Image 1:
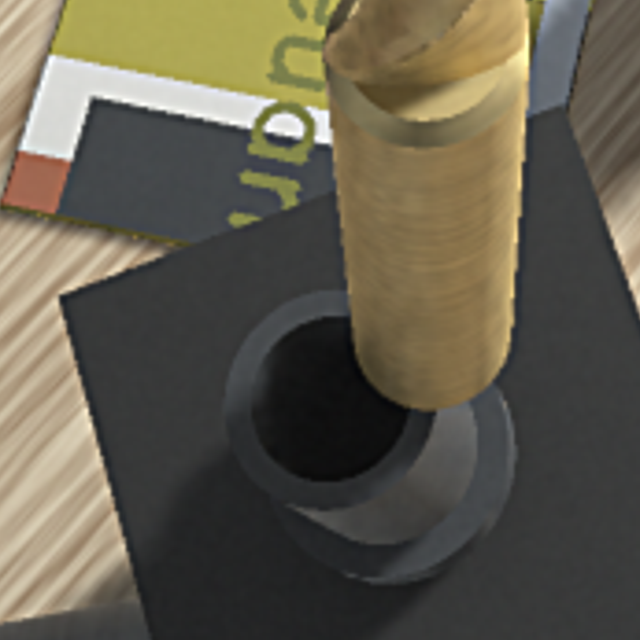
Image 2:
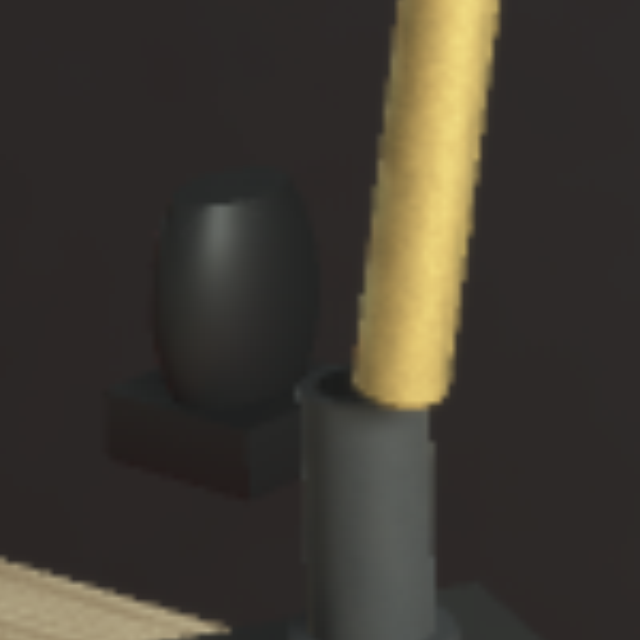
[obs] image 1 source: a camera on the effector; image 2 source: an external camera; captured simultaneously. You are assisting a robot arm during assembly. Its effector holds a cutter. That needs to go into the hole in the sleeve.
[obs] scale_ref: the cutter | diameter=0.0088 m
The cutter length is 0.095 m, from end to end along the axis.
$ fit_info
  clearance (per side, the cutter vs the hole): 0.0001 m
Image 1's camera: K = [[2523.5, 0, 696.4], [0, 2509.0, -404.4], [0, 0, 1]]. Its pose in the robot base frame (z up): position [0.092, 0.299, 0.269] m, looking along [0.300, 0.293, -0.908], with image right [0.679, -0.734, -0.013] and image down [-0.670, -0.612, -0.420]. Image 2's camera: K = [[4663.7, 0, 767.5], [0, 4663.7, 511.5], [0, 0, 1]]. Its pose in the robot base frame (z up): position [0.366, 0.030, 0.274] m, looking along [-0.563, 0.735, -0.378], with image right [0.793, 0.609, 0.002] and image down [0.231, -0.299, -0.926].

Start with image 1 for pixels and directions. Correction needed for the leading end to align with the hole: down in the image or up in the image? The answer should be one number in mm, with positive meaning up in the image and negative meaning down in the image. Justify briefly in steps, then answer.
Leading end at [432, 335], hole at [331, 398]
Gap along the axis ≈ 1.2 mm
Pushed straight in, it lands at [434, 338]
Its miss has a component of 59.2 px up in the image
Scale that way ≈ 18.28 px/mm
Offset = 59.2 / 18.28 = 3.2 mm
Final answer: -3.2
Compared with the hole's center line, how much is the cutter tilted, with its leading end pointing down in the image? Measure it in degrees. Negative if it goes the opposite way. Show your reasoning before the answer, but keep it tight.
Leading end at [432, 335]
30 mm back along its center line: [428, 147]
If it were straight, that would be at [361, 235]
The difference has a component of 90.2 px up in the image
At about 21.85 px/mm, that's 90.2 / 21.85 = 4.1 mm
Its rear end leans asin(4.1 / 30) = 8° that way, so its leading end points down in the image
Final answer: 8
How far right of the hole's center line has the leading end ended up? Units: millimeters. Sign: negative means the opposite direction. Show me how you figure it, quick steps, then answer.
Leading end at [432, 335], hole at [331, 398]
Gap along the axis ≈ 1.2 mm
Pushed straight in, it lands at [434, 338]
Its miss has a component of 100.8 px right
Scale that way ≈ 17.69 px/mm
Offset = 100.8 / 17.69 = 5.7 mm
Final answer: 5.7
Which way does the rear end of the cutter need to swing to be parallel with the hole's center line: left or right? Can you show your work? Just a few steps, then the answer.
Leading end at [432, 335]
30 mm back along its center line: [428, 147]
If it were straight, that would be at [361, 235]
The difference has a component of 61.4 px right
At about 21.76 px/mm, that's 61.4 / 21.76 = 2.8 mm
Its rear end leans asin(2.8 / 30) = 5° that way, so its leading end points left
Final answer: left
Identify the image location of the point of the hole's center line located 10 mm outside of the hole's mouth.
[303, 373]
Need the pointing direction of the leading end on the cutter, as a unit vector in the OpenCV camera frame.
[-0.08, 0.54, 0.84]
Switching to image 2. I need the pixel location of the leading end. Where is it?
[399, 392]
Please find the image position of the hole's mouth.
[363, 384]
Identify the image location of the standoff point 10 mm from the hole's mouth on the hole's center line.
[360, 282]
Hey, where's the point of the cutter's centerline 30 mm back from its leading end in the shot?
[437, 90]
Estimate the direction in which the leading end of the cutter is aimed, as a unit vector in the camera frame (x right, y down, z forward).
[-0.15, 0.88, 0.45]
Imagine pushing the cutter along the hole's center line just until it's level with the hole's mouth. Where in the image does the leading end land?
[400, 405]
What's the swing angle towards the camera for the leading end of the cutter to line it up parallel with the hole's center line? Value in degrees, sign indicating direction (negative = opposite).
5
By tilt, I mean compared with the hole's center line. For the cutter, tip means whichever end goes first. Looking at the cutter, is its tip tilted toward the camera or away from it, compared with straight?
away
